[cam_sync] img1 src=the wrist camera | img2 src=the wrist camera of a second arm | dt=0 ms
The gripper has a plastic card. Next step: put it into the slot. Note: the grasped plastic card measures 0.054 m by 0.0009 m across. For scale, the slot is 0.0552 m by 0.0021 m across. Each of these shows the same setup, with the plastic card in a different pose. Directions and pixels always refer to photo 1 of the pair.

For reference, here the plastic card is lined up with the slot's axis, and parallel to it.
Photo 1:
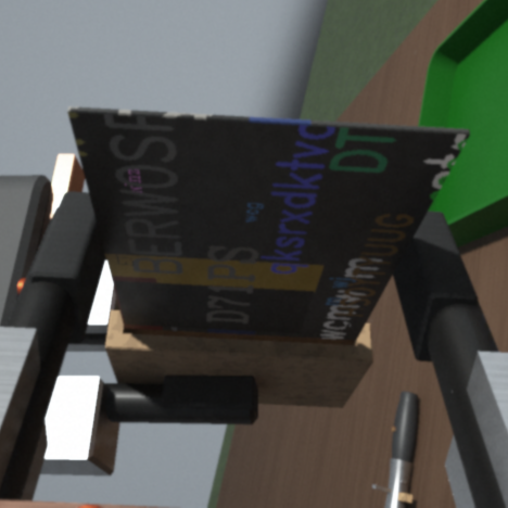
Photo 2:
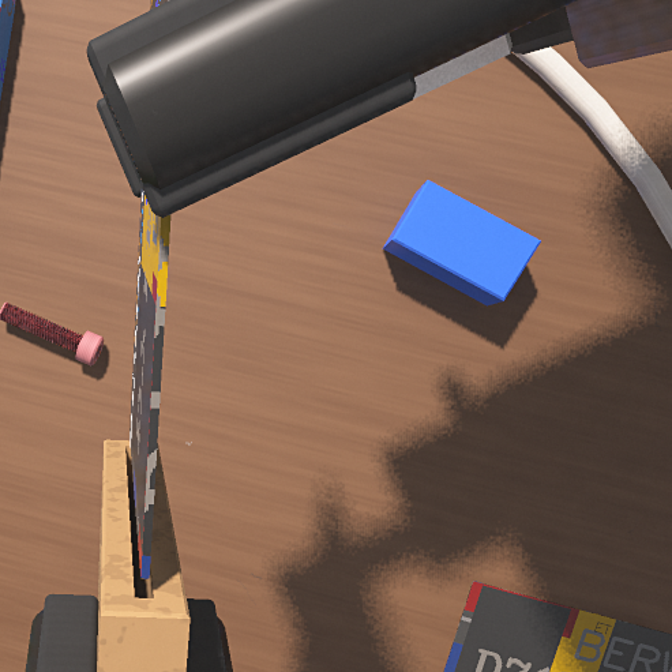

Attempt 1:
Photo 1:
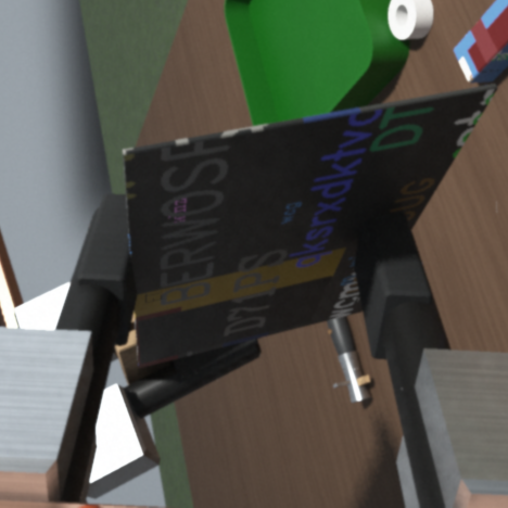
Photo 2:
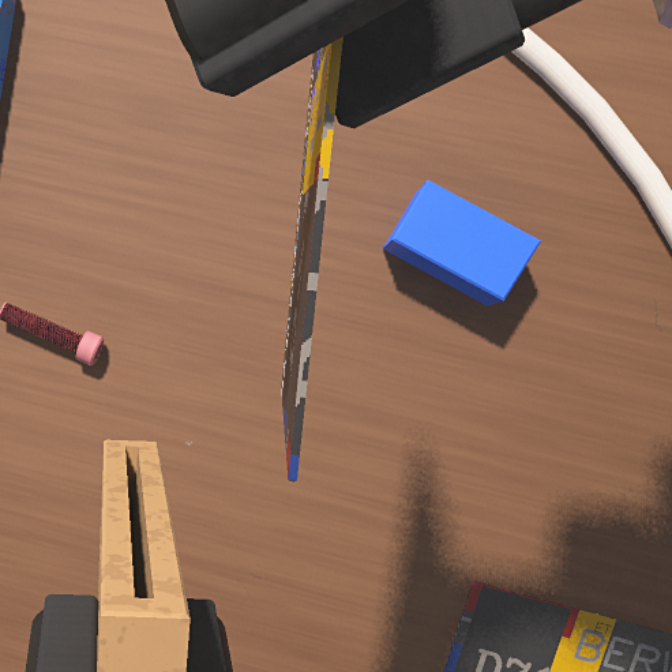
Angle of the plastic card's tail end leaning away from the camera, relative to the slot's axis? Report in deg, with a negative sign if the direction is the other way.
2
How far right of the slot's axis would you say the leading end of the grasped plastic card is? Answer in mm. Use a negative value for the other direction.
8.3
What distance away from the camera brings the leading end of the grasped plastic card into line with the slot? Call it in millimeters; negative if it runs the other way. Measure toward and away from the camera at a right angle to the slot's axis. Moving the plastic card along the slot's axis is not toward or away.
16.8
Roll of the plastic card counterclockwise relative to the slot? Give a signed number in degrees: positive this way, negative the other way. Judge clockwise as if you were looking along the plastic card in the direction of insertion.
-10
